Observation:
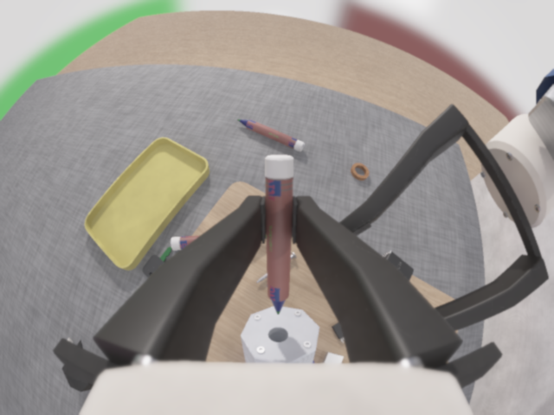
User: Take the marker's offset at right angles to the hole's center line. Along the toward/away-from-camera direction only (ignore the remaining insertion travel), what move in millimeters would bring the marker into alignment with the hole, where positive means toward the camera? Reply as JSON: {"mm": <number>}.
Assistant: {"mm": 5}

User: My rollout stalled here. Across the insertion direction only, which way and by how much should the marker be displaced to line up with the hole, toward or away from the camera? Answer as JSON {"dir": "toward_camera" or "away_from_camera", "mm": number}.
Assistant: {"dir": "toward_camera", "mm": 5}

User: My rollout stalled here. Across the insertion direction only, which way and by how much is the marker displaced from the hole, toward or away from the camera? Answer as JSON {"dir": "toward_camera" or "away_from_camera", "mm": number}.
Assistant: {"dir": "away_from_camera", "mm": 5}
